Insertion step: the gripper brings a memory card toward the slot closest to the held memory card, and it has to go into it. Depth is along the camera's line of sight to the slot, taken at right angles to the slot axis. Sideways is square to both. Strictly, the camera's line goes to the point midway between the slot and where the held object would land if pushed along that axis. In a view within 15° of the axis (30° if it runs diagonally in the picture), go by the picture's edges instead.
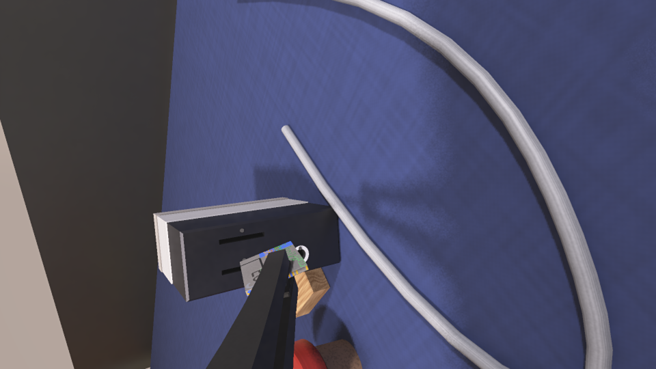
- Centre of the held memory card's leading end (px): [266, 253]
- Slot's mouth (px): [242, 238]
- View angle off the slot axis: 22.3 degrees
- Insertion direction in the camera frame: [-0.55, -0.03, 0.83]
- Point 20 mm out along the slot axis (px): [257, 244]
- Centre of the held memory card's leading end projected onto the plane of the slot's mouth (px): [242, 242]
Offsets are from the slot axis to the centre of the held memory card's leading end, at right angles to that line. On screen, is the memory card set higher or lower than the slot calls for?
lower
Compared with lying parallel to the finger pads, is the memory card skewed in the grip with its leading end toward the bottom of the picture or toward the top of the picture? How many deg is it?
Hard to tell from this view: probably between 19.0 degrees up and 24.0 degrees down. A closer look or another angle would help.
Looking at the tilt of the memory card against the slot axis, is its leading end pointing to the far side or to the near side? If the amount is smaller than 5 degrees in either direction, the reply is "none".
Far side
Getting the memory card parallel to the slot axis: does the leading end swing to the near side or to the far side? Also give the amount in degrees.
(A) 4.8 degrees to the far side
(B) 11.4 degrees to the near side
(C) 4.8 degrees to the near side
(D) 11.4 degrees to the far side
B
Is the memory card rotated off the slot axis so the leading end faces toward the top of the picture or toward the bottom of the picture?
Up
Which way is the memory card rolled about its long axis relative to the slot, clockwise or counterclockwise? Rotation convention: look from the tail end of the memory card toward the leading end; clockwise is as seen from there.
Counterclockwise
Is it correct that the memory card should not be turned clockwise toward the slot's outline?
No
